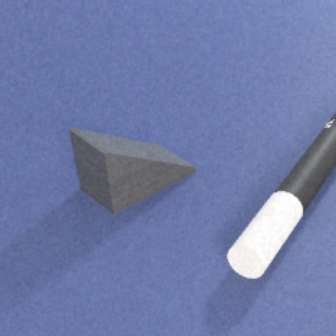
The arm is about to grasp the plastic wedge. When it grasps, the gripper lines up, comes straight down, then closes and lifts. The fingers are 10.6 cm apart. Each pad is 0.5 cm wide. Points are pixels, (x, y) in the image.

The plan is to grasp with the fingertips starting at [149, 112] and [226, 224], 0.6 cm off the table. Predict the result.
It slips out as the fingers close.
